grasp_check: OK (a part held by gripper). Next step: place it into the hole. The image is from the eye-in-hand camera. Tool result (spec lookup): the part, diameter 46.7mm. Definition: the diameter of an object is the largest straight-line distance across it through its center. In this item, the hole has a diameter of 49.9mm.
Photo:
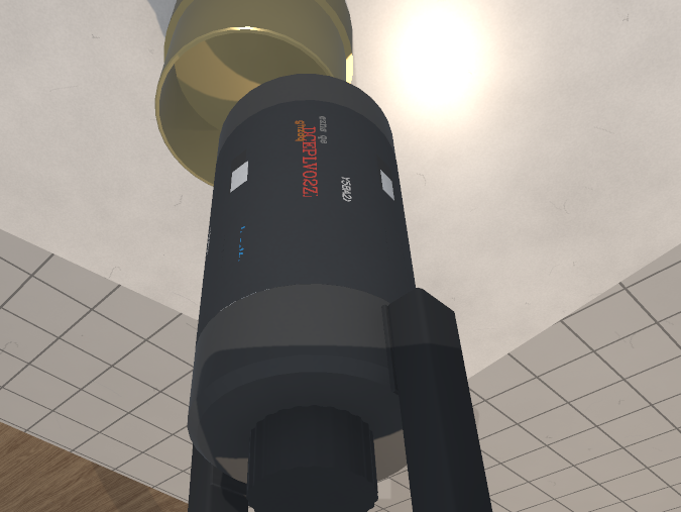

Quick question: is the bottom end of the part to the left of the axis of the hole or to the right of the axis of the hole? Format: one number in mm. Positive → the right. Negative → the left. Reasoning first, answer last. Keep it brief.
Leading end at [305, 150], hole at [250, 121]
Gap along the axis ≈ 8.5 mm
Pushed straight in, it lands at [306, 131]
Its miss has a component of 57.1 px to the right
Scale that way ≈ 3.64 px/mm
Offset = 57.1 / 3.64 = 15.7 mm
Final answer: +15.7

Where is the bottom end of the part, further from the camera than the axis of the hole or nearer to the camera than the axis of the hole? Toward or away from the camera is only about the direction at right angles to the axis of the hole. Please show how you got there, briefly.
Leading end at [305, 150], hole at [250, 121]
Gap along the axis ≈ 8.5 mm
Pushed straight in, it lands at [306, 131]
Its miss has a component of 3.6 px further from the camera
Scale that way ≈ 3.16 px/mm
Offset = 3.6 / 3.16 = 1.1 mm
Final answer: further

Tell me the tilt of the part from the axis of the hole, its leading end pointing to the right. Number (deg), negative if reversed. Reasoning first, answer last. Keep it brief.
Leading end at [305, 150]
50 mm back along its center line: [308, 284]
If it were straight, that would be at [297, 284]
The difference has a component of 10.3 px to the right
At about 4.45 px/mm, that's 10.3 / 4.45 = 2.3 mm
Its back end leans asin(2.3 / 50) = 3° that way, so its leading end points to the left
Final answer: -3
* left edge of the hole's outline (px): [159, 110]
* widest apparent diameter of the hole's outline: 184 px
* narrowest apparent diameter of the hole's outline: 158 px
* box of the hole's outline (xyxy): [159, 33, 341, 193]
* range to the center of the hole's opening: 20.3 cm
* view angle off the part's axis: 35 deg
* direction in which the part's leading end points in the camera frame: [-0.01, -0.78, 0.63]
